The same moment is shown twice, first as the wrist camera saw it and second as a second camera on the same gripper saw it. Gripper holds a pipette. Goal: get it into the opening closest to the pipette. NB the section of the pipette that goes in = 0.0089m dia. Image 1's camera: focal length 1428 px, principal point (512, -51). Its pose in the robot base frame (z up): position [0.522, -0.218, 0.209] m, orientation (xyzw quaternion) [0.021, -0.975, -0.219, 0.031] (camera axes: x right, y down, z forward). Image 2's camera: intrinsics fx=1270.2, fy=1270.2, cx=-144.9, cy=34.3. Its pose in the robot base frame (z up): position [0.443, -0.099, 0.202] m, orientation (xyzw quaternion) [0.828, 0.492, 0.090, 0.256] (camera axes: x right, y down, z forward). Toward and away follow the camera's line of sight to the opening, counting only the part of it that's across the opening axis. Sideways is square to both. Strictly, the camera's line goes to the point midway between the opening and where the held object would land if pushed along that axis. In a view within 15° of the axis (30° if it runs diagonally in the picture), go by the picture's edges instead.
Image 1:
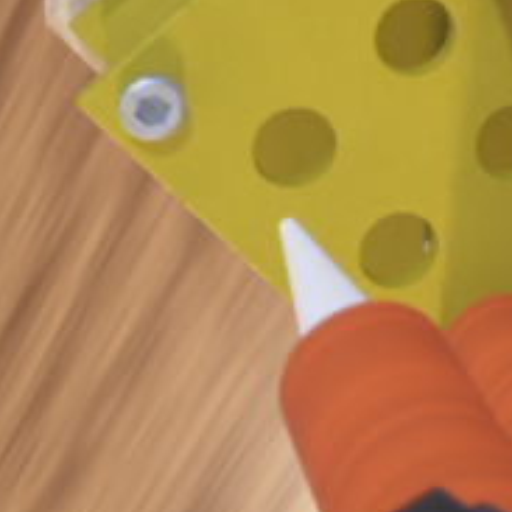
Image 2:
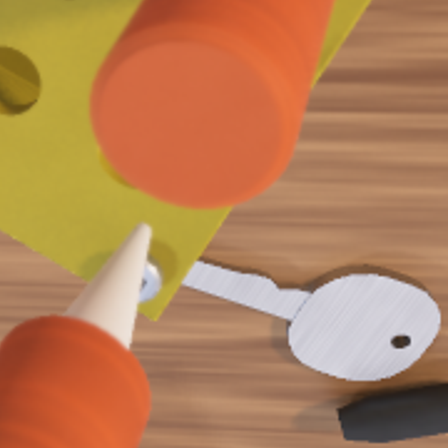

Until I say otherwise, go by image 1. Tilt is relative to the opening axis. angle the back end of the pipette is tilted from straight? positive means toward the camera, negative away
-2.2°
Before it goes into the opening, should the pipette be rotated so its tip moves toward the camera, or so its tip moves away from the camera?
It should be rotated so its tip moves away from the camera.
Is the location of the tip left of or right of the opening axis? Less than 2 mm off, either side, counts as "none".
left
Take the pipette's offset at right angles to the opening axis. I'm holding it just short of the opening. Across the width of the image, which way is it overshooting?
To the left.
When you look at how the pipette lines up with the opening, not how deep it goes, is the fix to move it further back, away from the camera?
No
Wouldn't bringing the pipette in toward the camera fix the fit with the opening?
Yes
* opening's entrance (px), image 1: (294, 147)
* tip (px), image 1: (288, 226)
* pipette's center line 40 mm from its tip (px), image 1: (395, 439)
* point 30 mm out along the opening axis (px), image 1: (350, 258)
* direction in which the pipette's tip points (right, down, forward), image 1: [-0.35, -0.24, 0.91]
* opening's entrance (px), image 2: (135, 154)
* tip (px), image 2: (143, 230)
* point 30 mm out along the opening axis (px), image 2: (70, 285)
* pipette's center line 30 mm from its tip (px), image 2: (73, 378)
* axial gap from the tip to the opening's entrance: 14.3 mm
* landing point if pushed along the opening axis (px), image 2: (169, 171)
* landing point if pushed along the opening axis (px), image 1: (266, 176)
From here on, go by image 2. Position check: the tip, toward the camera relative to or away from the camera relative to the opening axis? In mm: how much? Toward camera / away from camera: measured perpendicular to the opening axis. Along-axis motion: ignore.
away, 0.1 mm
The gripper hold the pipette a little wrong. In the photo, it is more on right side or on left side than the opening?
Right side
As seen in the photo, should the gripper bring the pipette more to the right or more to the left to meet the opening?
It should bring it more to the left.
